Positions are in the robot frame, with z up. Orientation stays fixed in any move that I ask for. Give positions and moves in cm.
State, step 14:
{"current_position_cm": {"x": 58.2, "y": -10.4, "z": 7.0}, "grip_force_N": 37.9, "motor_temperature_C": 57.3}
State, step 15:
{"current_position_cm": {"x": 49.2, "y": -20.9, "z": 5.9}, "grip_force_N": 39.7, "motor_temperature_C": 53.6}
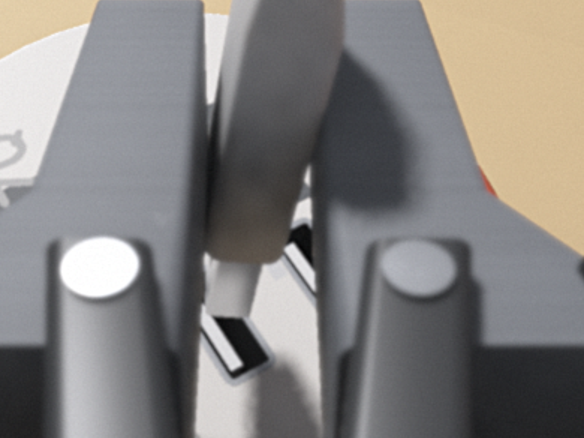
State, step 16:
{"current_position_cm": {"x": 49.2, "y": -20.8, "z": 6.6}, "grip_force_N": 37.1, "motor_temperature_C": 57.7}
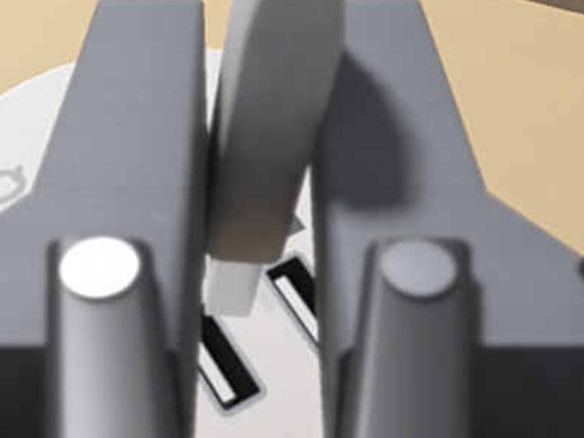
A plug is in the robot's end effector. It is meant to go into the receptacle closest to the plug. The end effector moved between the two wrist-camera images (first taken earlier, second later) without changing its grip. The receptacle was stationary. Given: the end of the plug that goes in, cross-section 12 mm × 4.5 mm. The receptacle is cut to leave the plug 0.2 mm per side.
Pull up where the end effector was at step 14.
{"x": 58.2, "y": -10.4, "z": 7.0}
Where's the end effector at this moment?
{"x": 49.2, "y": -20.8, "z": 6.6}
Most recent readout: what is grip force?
37.1 N
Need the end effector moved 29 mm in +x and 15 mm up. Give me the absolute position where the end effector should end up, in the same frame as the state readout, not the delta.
{"x": 52.1, "y": -20.8, "z": 8.1}
